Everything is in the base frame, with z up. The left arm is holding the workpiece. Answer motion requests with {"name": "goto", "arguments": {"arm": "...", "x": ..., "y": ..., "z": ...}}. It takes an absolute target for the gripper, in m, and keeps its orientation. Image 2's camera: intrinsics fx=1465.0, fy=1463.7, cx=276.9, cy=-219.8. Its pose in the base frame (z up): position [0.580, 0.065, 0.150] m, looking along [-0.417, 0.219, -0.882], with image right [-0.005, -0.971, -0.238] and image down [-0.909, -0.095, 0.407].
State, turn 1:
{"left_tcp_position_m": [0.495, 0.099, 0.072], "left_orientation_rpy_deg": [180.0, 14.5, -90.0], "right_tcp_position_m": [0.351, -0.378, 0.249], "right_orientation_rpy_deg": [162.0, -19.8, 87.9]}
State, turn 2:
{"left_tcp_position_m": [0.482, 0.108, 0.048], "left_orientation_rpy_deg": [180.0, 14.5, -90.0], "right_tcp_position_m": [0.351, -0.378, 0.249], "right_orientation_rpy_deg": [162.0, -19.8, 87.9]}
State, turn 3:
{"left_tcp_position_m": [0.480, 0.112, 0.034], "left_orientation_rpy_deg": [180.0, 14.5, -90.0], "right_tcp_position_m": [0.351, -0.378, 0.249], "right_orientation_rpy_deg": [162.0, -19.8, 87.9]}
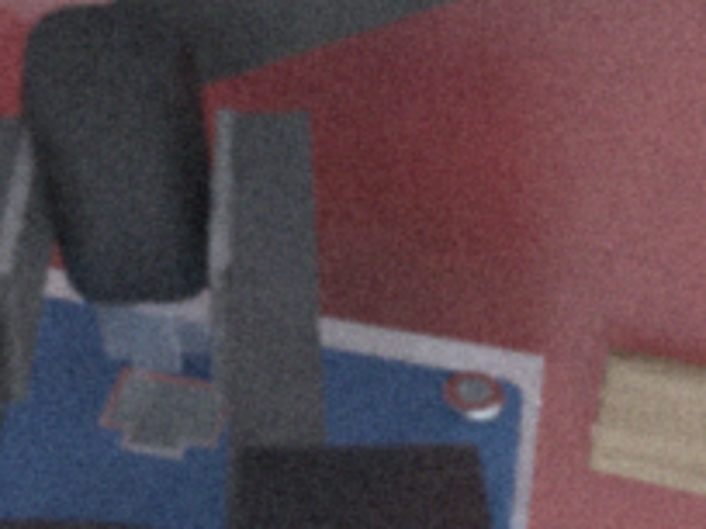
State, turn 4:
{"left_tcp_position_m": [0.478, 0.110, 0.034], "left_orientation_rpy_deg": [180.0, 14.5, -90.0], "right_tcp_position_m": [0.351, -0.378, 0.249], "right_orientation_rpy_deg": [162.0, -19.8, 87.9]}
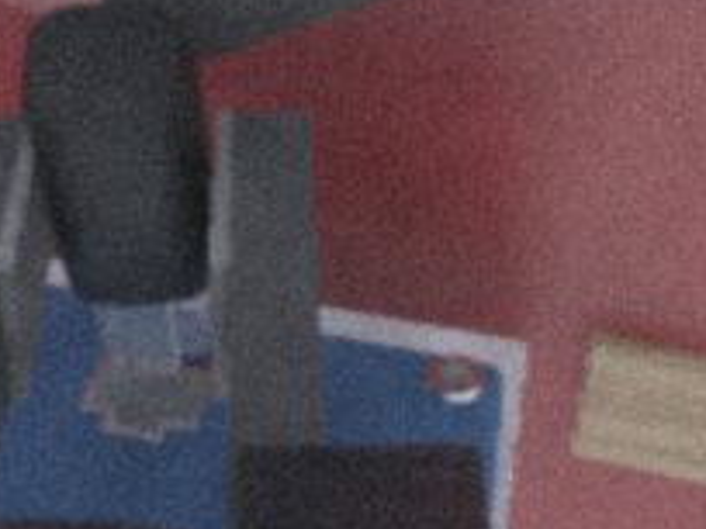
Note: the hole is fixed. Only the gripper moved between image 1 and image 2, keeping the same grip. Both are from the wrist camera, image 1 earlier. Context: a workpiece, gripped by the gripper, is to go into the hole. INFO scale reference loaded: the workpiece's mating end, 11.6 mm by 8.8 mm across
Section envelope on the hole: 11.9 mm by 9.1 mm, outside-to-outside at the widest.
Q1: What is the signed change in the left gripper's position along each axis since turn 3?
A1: [-0.002, -0.002, 0.000]

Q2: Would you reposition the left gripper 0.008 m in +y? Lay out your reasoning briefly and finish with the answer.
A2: Now at [0.478, 0.110, 0.034]
Move by [0.000, 0.008, 0.000]
x: 0.478 + 0.000 = 0.478
y: 0.110 + 0.008 = 0.118
z: 0.034 + 0.000 = 0.034
Answer: {"name": "goto", "arguments": {"arm": "left", "x": 0.478, "y": 0.118, "z": 0.034}}

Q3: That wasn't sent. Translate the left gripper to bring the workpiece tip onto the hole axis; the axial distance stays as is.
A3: {"name": "goto", "arguments": {"arm": "left", "x": 0.478, "y": 0.110, "z": 0.038}}

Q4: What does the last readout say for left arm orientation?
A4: [180.0, 14.5, -90.0]
